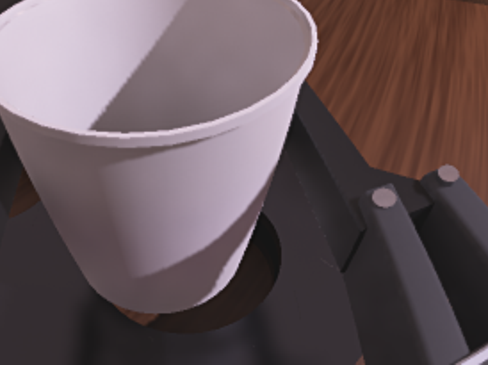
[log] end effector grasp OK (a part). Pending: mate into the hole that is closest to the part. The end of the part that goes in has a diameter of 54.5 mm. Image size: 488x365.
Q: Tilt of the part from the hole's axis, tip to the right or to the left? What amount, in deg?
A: Left, 1 deg
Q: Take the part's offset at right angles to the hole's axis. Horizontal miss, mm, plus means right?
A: -10 mm
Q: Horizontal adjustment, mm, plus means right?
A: 10 mm
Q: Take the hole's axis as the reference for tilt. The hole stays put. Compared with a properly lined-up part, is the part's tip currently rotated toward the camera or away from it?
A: The tip is rotated 2° toward the camera.
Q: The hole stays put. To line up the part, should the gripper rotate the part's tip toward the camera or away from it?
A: Rotate the tip 2° away from the camera.
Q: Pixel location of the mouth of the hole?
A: [189, 252]
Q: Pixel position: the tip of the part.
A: [159, 244]
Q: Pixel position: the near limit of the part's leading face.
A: [162, 313]
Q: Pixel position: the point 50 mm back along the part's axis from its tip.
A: [152, 141]
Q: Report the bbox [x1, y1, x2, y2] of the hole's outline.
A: [97, 187, 280, 333]
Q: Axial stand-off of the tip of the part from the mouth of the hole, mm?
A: 7 mm
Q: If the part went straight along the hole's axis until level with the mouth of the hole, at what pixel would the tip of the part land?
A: [161, 255]
